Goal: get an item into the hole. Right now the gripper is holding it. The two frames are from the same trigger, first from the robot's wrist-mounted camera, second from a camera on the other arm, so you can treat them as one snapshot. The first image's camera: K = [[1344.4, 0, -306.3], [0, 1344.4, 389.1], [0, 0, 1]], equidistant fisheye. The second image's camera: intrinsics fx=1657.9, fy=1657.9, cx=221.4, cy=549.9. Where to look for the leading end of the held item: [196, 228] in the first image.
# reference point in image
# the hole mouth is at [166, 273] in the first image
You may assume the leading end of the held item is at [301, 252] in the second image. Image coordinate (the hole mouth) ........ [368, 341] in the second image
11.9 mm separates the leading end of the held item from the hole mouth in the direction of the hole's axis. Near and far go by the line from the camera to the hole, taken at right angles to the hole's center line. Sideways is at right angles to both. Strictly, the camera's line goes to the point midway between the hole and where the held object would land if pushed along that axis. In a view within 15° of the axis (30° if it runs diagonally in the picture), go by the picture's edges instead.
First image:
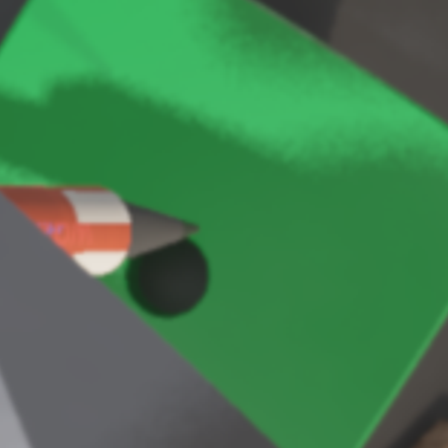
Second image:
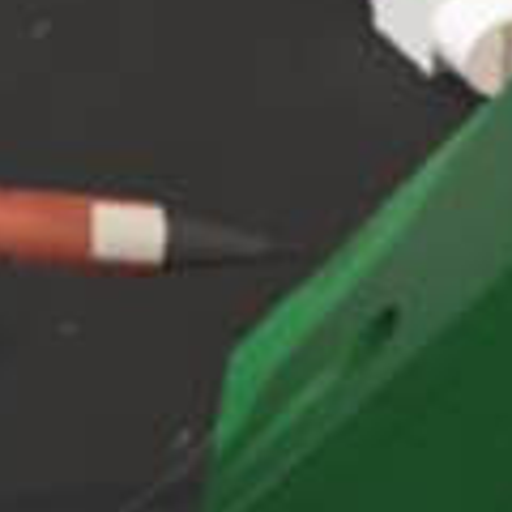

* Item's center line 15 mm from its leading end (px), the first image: [116, 229]
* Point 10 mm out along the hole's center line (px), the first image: [162, 272]
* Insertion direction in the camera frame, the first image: [0.39, -0.07, 0.92]
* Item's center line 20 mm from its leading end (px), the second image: [140, 239]
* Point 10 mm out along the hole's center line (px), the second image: [305, 291]
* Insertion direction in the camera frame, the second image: [0.77, 0.54, 0.34]
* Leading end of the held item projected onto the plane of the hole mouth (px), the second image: [373, 310]
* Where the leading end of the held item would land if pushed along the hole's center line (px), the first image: [199, 233]
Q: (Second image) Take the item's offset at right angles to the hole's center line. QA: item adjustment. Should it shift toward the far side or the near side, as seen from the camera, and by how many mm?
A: Near side, 5.3 mm
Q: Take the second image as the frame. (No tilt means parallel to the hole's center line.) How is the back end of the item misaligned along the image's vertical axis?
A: Tilted down
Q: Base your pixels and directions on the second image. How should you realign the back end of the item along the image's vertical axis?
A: Tilt it up
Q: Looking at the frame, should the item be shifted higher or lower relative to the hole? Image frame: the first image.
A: Lower
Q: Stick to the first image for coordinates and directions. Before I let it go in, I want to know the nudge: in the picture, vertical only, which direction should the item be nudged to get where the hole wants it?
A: Down
